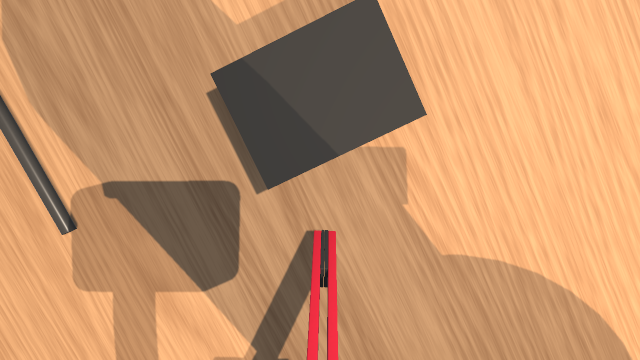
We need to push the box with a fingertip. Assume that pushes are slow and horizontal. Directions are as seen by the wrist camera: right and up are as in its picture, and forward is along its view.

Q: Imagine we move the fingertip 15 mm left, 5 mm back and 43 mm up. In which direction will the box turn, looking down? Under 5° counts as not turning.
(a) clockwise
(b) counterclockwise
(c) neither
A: a

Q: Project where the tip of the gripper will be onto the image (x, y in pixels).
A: (289, 137)

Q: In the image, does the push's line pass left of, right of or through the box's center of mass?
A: Left of it
